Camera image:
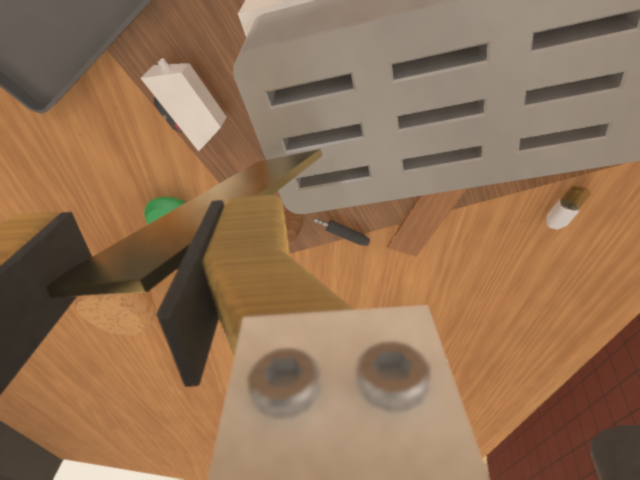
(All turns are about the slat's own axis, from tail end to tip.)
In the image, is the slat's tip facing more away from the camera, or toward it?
Away
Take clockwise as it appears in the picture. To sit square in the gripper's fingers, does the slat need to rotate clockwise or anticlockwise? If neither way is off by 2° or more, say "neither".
Clockwise
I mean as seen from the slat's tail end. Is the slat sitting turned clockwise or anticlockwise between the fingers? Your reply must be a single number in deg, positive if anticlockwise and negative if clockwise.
11
